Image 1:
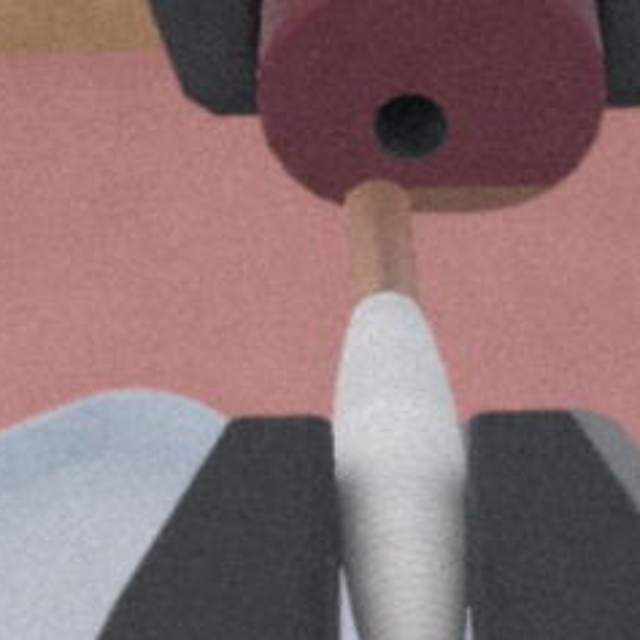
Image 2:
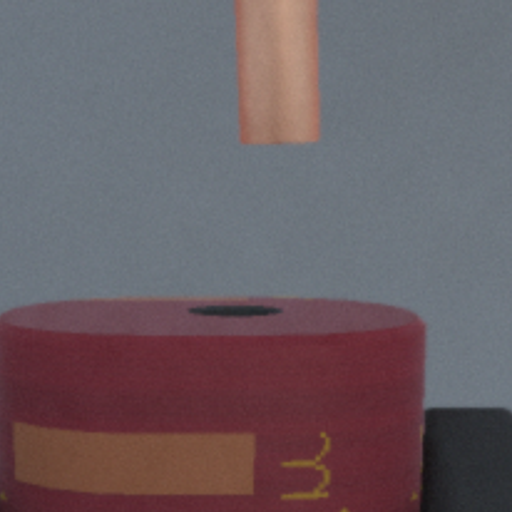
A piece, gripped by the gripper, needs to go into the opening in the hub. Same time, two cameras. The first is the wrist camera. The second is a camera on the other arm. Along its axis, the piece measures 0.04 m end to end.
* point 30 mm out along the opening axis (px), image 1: (422, 449)
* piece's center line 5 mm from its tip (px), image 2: (276, 37)
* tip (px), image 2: (279, 142)
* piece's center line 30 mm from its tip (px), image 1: (406, 564)
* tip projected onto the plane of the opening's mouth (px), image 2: (278, 310)
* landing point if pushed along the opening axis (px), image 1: (376, 128)
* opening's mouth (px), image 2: (235, 310)
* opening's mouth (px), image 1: (410, 127)
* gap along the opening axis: 8.3 mm
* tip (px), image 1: (377, 206)
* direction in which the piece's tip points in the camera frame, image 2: [0.04, 0.96, 0.27]
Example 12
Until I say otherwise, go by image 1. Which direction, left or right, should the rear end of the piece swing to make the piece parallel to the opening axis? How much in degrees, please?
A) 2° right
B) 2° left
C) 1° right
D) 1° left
B
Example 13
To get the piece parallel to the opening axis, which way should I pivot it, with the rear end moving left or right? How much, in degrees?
left, 2°
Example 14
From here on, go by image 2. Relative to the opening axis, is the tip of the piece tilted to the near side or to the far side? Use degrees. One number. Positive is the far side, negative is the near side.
0
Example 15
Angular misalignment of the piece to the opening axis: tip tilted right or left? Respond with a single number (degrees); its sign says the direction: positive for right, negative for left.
2
